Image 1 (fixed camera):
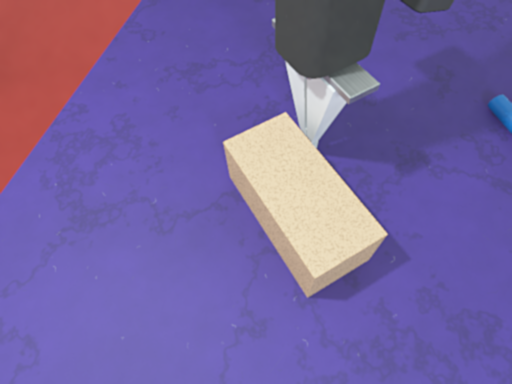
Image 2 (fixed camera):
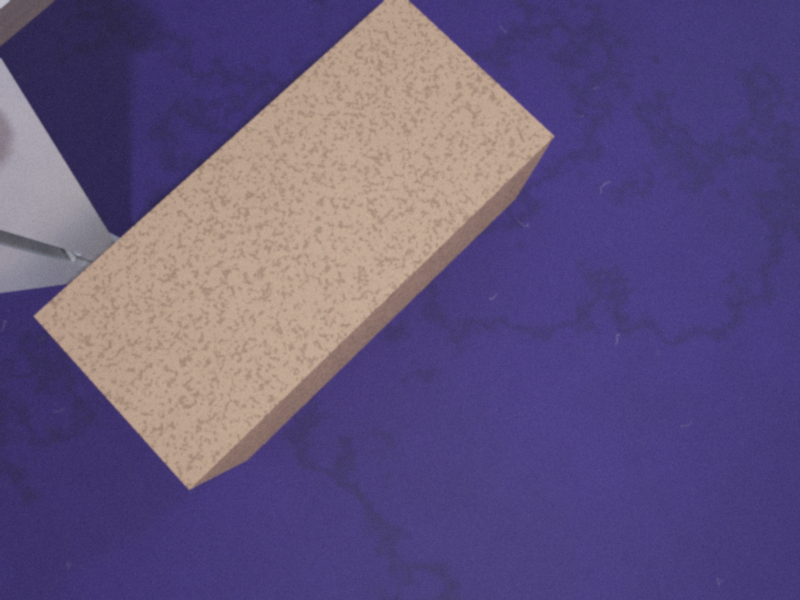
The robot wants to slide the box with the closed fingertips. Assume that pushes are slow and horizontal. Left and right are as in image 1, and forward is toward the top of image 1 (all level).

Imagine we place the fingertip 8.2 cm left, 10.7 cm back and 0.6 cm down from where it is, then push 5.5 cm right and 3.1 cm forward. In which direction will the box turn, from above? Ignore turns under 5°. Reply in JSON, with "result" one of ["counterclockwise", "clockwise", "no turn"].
{"result": "no turn"}
